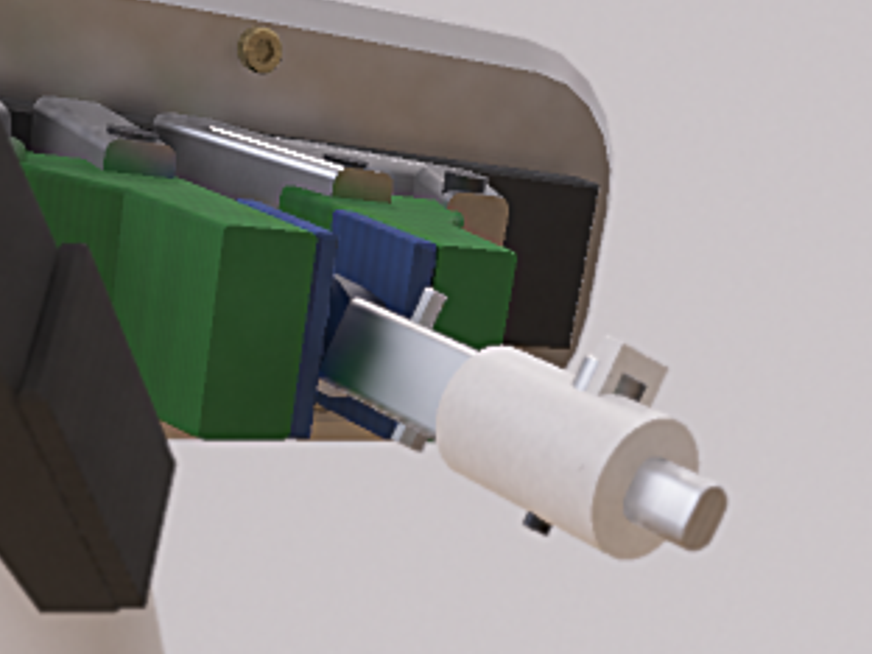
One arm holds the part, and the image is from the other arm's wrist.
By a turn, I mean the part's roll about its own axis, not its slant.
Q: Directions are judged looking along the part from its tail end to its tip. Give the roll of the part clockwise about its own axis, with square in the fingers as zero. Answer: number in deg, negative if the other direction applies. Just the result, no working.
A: -20
